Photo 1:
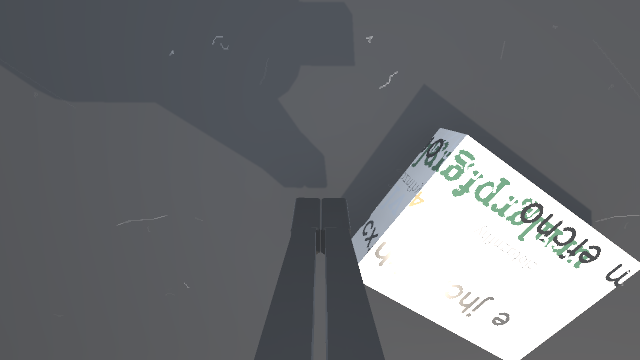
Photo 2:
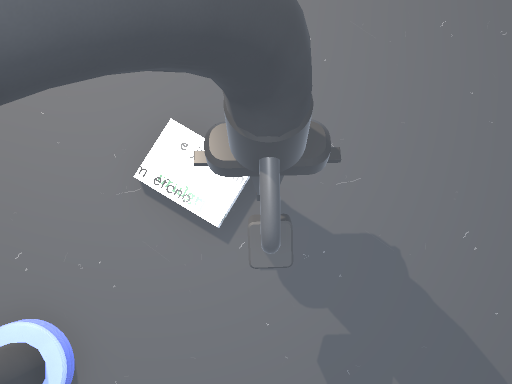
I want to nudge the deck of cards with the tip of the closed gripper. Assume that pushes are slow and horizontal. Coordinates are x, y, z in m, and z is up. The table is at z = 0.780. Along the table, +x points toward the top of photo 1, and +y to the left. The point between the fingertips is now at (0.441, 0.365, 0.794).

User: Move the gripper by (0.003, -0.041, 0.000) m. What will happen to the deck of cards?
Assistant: It slides, and turns clockwise by about 10° (seen from above).

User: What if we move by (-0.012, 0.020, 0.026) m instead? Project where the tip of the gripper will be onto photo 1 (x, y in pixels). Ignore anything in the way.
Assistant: (255, 283)

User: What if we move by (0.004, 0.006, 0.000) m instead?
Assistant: (305, 201)

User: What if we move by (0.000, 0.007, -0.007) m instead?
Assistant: (304, 202)
